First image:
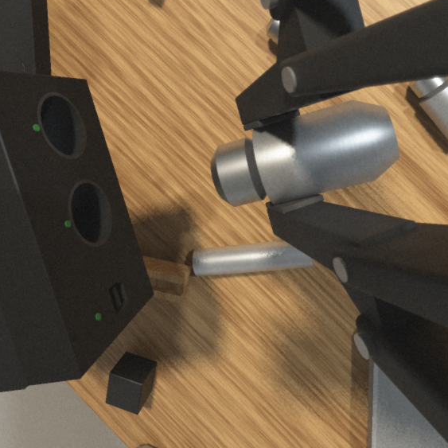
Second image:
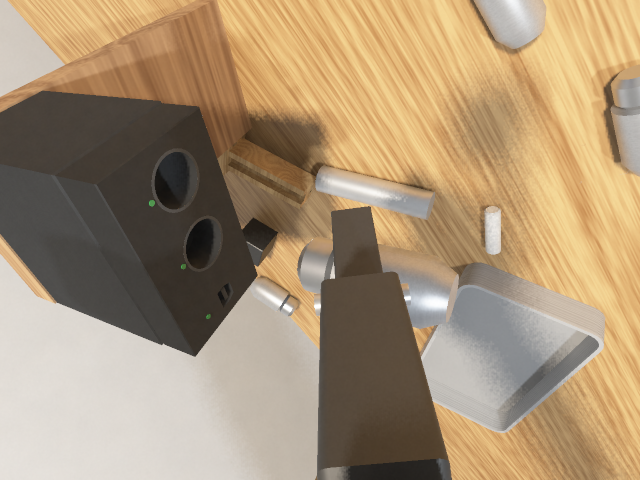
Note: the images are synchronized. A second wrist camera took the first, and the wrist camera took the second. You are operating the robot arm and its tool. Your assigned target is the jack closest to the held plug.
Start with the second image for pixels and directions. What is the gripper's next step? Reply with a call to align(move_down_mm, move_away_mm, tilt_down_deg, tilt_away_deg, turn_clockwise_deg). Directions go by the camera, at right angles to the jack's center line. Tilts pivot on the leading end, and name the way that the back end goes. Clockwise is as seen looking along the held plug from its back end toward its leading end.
align(2.7, -2.2, 0, 0, 0)
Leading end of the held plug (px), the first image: [219, 177]
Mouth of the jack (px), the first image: [91, 212]
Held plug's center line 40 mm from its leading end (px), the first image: [358, 141]
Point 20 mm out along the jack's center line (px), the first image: [148, 197]
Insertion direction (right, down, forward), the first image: [-0.93, 0.25, 0.26]
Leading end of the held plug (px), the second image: [307, 261]
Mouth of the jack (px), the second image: [204, 243]
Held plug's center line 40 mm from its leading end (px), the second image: [424, 291]
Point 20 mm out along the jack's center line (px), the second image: [248, 255]
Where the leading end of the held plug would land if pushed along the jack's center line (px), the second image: [210, 237]
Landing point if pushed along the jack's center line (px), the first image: [98, 209]
